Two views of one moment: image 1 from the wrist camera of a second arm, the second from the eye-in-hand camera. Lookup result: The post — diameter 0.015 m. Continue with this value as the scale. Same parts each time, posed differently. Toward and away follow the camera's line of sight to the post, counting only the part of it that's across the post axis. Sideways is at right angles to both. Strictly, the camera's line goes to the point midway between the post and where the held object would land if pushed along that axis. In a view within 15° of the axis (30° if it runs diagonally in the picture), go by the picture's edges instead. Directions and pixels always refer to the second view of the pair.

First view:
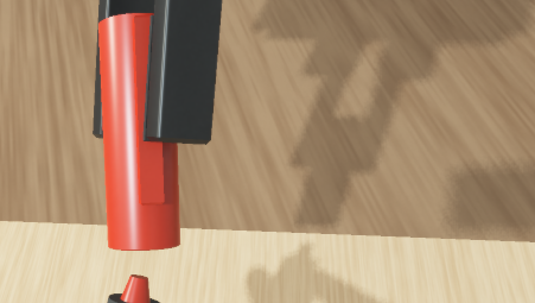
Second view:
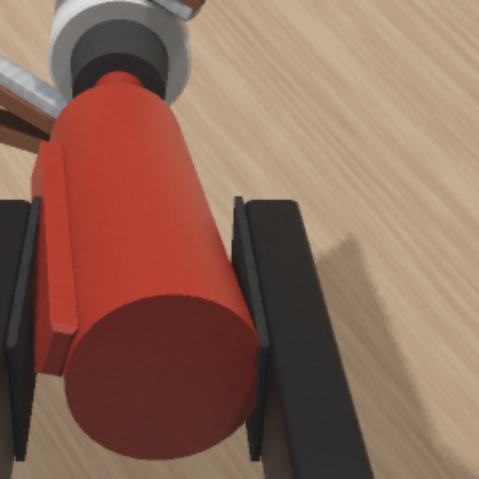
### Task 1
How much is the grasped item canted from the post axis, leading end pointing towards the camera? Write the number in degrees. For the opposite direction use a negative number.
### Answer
-10
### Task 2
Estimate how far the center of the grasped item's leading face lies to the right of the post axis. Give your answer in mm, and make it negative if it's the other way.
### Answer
-0.2
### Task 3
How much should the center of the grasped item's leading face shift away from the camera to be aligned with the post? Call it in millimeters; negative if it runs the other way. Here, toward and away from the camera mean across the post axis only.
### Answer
+0.1
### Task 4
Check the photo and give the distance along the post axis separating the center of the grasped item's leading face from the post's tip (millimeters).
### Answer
7.8 mm

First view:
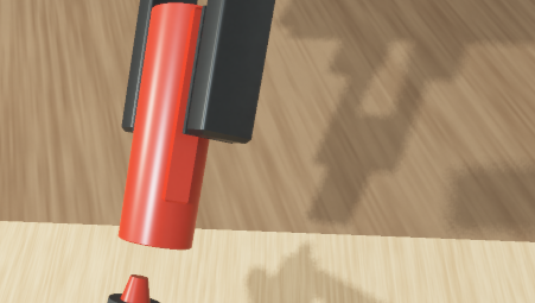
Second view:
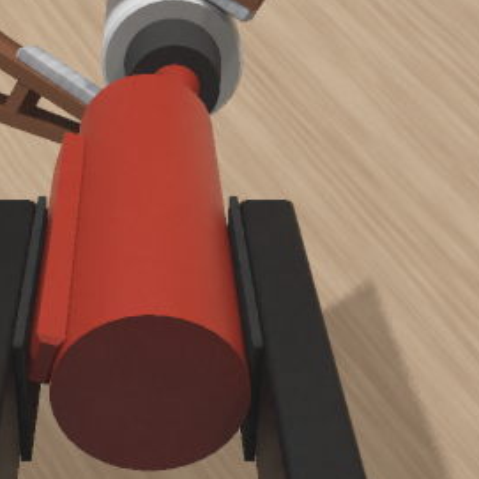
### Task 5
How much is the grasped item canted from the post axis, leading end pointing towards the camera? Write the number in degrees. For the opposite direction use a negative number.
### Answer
0
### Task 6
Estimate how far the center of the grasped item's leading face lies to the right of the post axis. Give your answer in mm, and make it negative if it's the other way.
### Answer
-4.2
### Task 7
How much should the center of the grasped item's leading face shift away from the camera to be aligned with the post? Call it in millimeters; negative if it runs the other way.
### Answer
+0.2
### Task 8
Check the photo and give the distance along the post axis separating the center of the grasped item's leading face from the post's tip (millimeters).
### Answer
9.4 mm

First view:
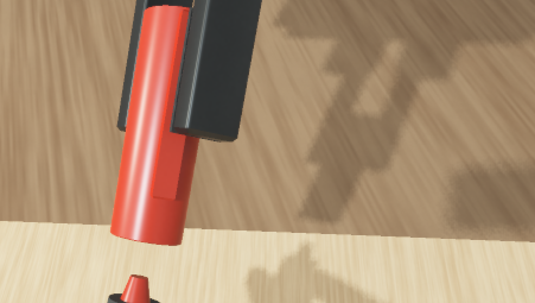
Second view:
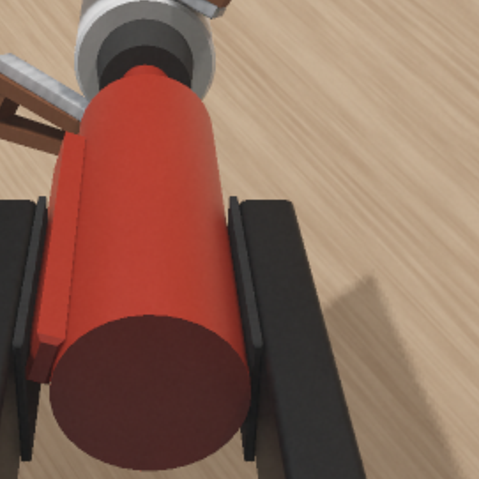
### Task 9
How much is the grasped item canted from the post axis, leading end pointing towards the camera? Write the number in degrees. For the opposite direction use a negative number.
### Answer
0
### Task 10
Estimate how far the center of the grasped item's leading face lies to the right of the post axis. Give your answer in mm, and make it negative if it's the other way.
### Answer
0.0
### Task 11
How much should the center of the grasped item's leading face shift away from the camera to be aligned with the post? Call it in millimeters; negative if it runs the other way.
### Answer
0.0
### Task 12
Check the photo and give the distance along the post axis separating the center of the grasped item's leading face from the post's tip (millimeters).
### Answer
9.6 mm

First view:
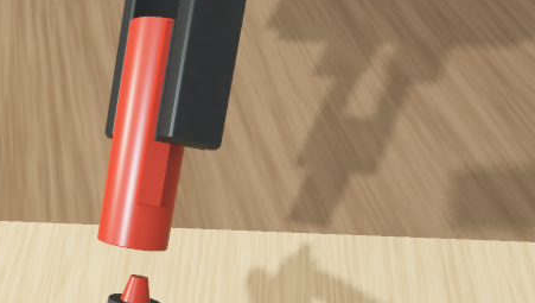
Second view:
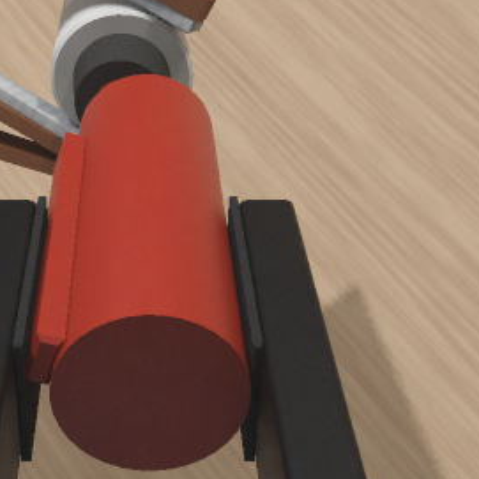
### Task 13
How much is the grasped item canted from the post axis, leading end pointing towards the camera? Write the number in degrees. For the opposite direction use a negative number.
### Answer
0
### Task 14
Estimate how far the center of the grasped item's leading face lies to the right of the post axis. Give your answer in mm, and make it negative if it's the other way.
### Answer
+3.5
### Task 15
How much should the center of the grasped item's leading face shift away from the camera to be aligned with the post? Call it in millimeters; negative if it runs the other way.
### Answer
+1.5
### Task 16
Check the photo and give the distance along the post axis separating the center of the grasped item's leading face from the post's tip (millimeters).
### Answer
7.4 mm

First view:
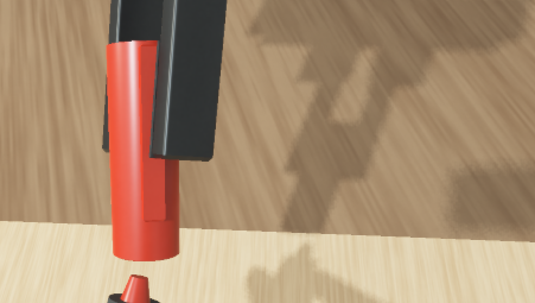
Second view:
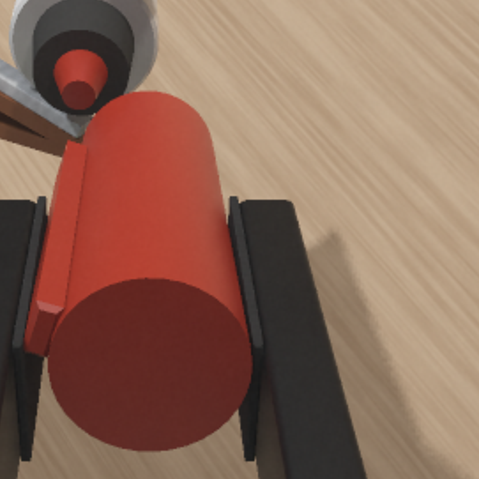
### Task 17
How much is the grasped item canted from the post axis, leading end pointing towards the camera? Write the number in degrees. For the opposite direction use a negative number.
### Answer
-12
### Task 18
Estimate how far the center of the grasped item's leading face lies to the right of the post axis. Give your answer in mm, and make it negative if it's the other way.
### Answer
+9.5
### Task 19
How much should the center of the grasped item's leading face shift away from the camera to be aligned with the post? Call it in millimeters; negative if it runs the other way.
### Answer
-6.0
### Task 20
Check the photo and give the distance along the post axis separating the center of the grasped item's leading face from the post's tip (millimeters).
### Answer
4.5 mm

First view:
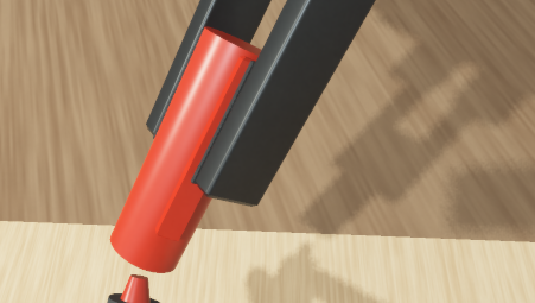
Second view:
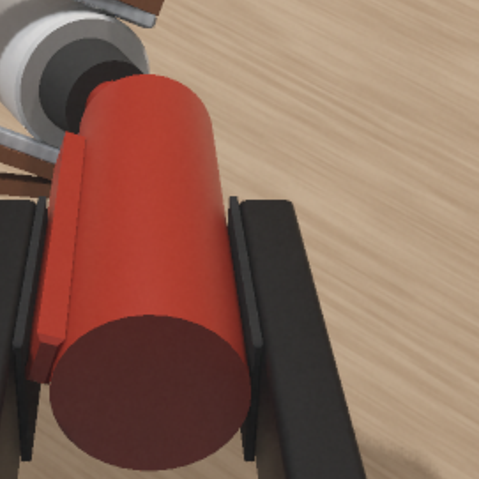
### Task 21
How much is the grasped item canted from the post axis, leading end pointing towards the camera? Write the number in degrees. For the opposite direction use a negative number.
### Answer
-16
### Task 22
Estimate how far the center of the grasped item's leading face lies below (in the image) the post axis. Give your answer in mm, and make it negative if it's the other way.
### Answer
-0.1
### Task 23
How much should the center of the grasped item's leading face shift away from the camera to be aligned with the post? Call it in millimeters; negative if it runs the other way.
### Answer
+0.1
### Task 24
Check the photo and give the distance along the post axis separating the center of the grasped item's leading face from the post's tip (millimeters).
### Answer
6.4 mm
